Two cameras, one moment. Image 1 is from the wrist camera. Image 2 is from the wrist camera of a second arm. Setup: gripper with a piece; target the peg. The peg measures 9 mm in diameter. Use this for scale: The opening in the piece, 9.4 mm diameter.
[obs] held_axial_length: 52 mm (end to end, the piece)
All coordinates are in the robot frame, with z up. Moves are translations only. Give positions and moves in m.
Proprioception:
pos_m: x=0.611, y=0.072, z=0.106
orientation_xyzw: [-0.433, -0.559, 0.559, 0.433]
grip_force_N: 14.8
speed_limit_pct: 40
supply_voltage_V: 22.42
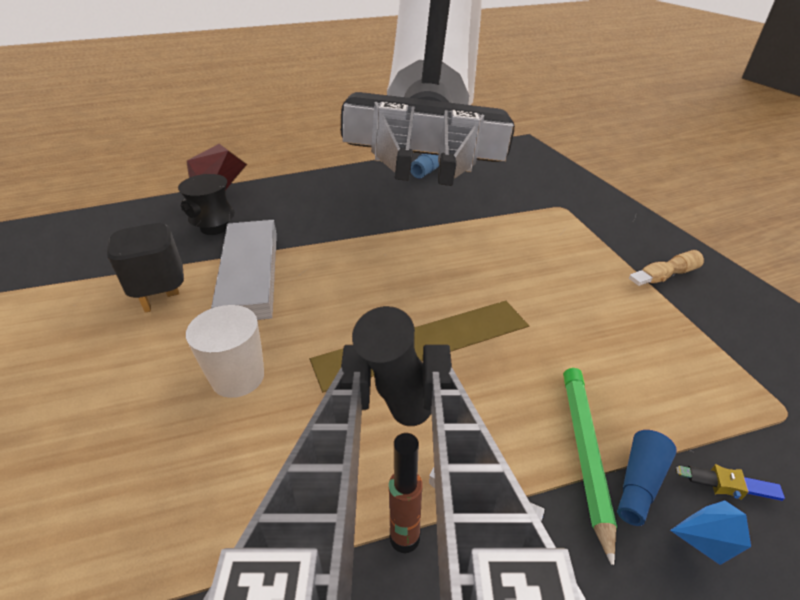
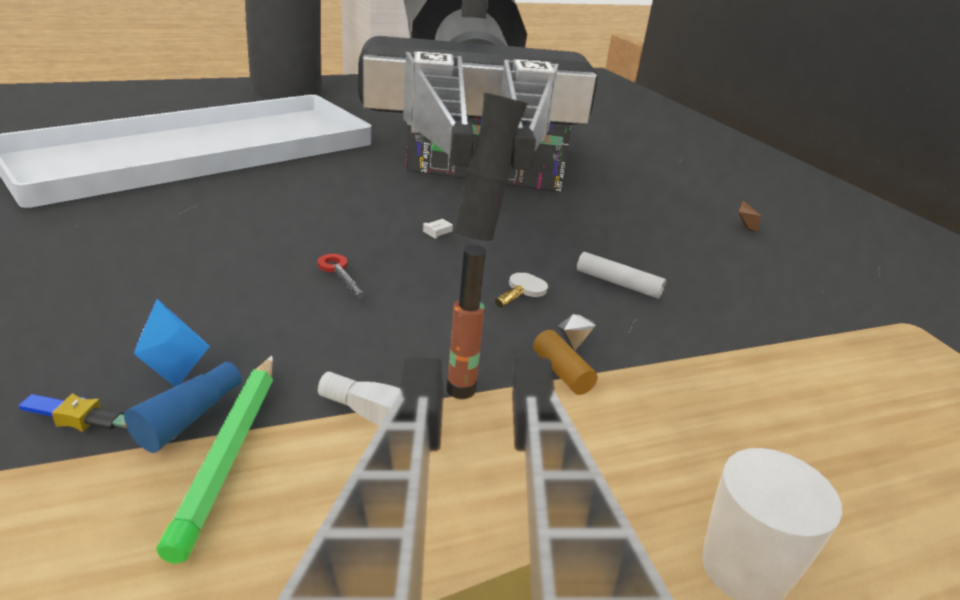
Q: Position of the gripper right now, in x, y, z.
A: x=0.611, y=0.072, z=0.106
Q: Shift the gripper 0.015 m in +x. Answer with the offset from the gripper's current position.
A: x=0.015, y=0.000, z=0.000
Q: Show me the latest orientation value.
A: [-0.433, -0.559, 0.559, 0.433]
